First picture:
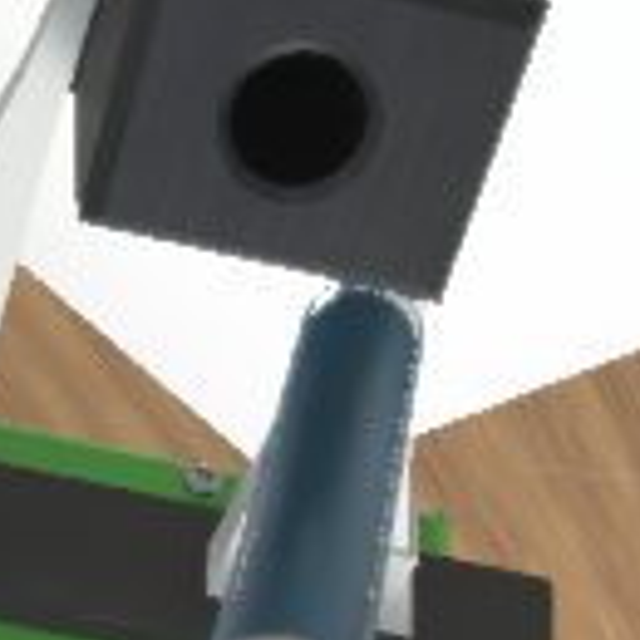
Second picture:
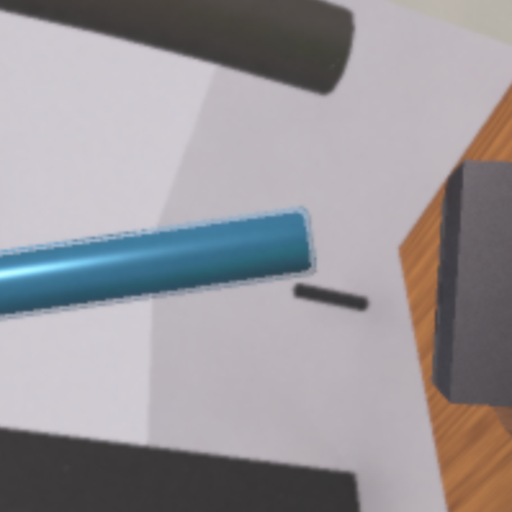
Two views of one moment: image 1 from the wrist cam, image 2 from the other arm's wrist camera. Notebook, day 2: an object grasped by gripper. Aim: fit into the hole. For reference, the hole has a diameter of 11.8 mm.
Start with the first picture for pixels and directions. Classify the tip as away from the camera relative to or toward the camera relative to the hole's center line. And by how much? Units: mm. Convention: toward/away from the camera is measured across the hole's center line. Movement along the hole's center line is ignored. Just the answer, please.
10 mm away
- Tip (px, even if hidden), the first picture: (362, 331)
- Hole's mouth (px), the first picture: (298, 124)
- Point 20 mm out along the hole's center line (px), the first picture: (321, 220)
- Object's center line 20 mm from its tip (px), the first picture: (335, 452)
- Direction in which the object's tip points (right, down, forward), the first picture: [0.20, -0.59, 0.78]
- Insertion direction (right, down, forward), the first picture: [0.00, -0.60, 0.80]
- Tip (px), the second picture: (312, 240)
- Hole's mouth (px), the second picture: (438, 293)
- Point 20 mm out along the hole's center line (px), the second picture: (308, 287)
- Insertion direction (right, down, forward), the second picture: [0.99, 0.06, -0.09]
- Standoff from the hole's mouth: 19 mm
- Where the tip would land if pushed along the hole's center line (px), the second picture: (443, 246)
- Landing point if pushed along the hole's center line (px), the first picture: (338, 235)
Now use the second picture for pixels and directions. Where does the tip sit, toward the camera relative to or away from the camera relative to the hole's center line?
Toward
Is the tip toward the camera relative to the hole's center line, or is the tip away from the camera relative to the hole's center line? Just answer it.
Toward
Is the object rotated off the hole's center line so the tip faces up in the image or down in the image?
Up
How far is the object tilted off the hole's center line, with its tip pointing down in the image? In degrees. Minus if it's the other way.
-11
